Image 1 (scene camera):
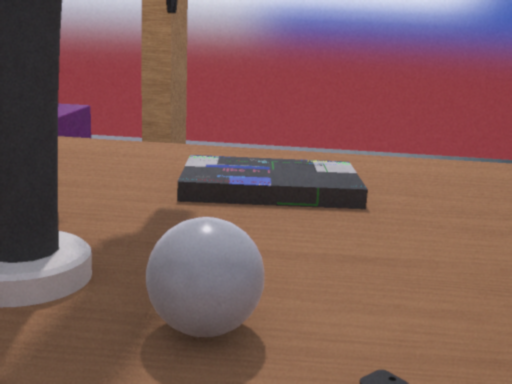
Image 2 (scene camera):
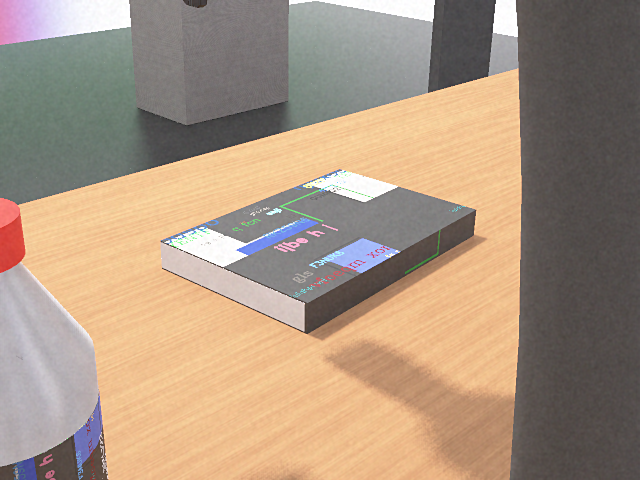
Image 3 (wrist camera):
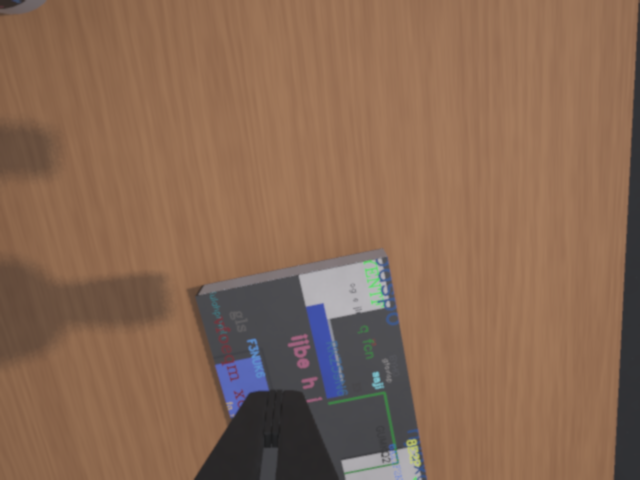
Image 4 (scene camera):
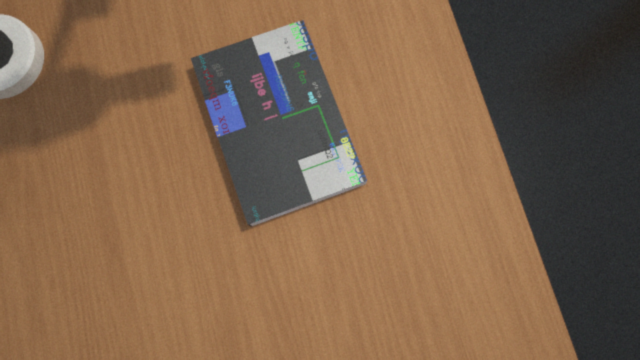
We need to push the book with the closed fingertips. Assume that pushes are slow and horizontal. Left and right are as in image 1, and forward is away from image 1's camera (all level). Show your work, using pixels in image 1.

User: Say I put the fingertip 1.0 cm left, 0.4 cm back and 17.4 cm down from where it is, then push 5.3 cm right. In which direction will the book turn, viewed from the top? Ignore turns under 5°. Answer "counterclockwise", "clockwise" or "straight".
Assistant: Center of mass: (270, 179)
Path: (160, 180) to (209, 182)
The line of the push goes through the center of mass.
That leaves almost no lever to turn it.
Answer: straight
